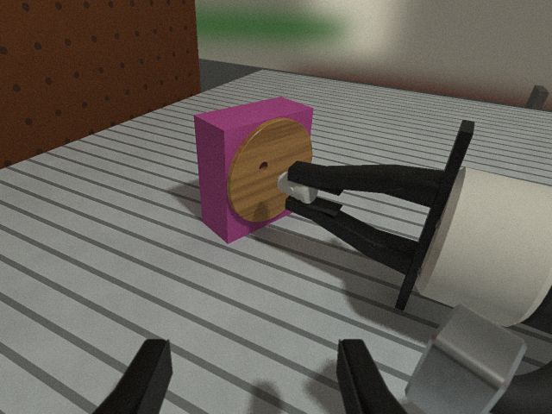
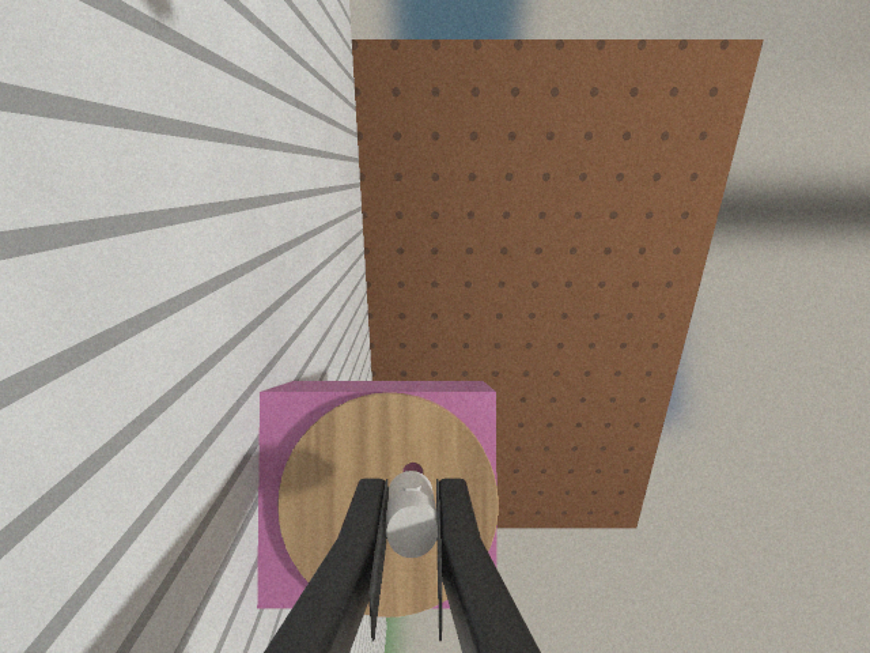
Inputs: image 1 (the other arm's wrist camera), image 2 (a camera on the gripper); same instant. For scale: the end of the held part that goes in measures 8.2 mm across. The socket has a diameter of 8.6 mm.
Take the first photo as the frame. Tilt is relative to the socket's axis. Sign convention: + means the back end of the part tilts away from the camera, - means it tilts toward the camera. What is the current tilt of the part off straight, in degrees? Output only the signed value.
-2
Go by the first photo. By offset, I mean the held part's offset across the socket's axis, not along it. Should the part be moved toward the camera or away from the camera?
away from the camera
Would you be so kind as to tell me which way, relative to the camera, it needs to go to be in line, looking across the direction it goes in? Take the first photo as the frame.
Away from the camera
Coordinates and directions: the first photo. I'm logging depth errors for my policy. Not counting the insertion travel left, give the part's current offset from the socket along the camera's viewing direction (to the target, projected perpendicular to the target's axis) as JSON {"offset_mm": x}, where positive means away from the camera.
{"offset_mm": -2.1}
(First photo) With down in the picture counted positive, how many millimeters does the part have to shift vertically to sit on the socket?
-1.8 mm
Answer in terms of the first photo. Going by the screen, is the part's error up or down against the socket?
The error is down on the screen.
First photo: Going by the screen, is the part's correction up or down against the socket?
The correction is up on the screen.
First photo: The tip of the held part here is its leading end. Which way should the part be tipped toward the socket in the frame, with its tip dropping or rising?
rising
